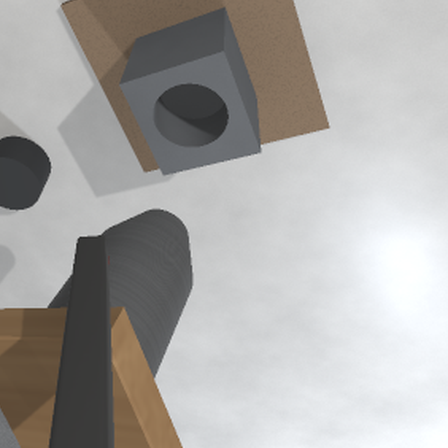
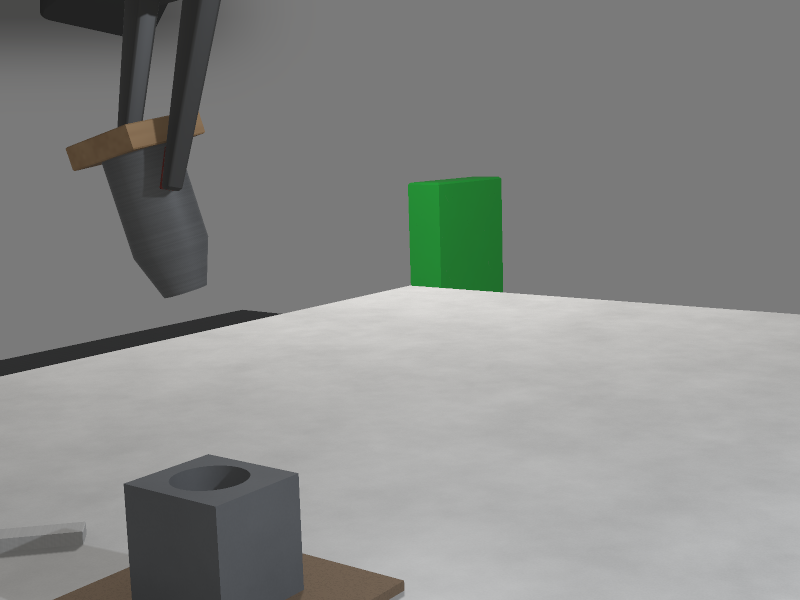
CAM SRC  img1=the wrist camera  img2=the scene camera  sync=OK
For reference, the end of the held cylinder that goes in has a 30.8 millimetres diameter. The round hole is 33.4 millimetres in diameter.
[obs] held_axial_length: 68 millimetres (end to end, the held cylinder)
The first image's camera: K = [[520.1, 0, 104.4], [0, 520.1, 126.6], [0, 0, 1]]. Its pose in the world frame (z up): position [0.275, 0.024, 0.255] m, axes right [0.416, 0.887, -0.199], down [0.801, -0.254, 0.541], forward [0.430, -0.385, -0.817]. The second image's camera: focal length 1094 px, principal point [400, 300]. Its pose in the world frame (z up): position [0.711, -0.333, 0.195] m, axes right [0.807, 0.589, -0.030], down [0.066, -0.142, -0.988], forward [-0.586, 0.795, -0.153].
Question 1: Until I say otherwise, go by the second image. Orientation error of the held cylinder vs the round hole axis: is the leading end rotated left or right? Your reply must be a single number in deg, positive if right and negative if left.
14
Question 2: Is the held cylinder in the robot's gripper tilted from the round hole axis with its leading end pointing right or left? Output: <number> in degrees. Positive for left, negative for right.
-14
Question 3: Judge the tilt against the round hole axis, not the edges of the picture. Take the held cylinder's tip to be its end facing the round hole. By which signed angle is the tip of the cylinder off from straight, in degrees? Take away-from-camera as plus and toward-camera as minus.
-3°
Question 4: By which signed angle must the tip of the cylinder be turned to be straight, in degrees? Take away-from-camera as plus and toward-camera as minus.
+3°
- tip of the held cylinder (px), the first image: [161, 232]
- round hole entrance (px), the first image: [190, 116]
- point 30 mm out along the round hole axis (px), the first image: [185, 156]
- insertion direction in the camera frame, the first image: [0.20, -0.54, 0.82]
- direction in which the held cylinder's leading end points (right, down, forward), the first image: [0.41, -0.39, 0.83]
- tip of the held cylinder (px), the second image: [185, 291]
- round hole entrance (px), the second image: [209, 477]
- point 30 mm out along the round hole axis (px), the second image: [205, 407]
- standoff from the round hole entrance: 78.0 mm
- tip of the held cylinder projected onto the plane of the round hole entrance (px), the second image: [196, 477]
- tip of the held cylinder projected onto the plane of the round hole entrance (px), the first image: [181, 108]
